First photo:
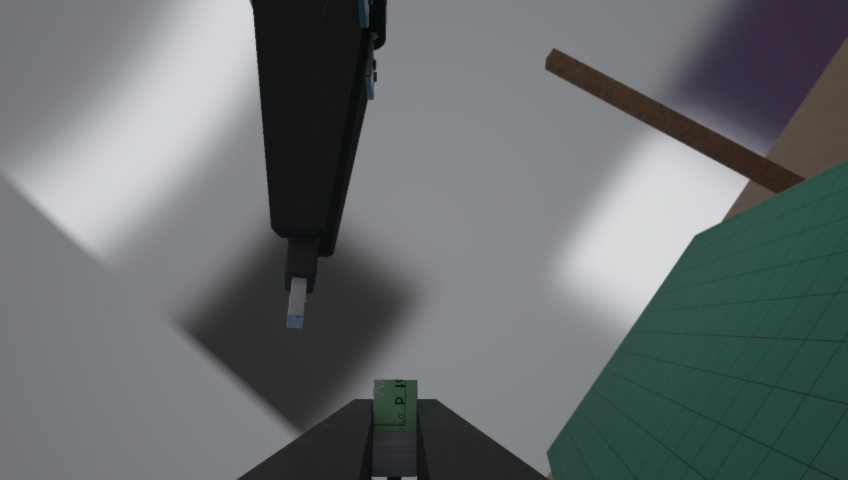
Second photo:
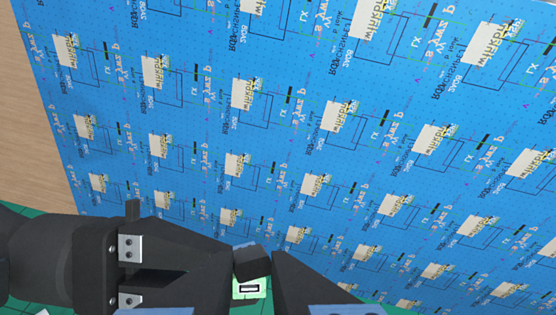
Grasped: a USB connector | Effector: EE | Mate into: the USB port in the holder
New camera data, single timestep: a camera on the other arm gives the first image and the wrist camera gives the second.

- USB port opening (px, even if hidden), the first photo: (395, 382)
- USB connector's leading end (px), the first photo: (295, 322)
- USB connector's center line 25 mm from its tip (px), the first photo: (303, 245)
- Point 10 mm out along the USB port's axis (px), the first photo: (396, 347)
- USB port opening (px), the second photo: (249, 288)
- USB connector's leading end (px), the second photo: (243, 247)
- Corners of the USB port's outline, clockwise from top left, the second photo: (239, 284), (259, 284), (259, 292), (238, 292)
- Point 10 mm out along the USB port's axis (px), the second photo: (250, 296)
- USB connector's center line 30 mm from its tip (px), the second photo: (253, 268)
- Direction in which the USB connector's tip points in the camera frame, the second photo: [-0.23, -0.04, 0.97]
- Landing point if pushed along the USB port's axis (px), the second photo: (243, 238)
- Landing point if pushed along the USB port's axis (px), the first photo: (289, 380)
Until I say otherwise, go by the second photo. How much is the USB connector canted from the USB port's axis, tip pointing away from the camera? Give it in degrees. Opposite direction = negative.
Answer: -1
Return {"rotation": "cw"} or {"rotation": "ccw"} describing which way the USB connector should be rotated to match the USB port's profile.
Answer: {"rotation": "cw"}
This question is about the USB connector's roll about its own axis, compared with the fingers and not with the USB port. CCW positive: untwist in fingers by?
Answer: -12°
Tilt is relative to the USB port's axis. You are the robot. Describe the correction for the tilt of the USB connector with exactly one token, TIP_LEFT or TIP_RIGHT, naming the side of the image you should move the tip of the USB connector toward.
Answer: TIP_RIGHT
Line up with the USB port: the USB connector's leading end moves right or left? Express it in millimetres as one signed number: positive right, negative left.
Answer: 0.9
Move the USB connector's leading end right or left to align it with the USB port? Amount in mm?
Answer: Right, 0.9 mm
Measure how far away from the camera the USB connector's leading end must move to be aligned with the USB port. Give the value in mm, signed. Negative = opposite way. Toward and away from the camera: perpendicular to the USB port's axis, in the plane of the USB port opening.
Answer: 30.1
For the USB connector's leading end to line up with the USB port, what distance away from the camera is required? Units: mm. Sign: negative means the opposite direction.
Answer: 30.1
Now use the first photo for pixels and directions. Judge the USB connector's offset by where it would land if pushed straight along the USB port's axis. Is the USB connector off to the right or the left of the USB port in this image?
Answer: The left
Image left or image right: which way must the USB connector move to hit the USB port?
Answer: Image right
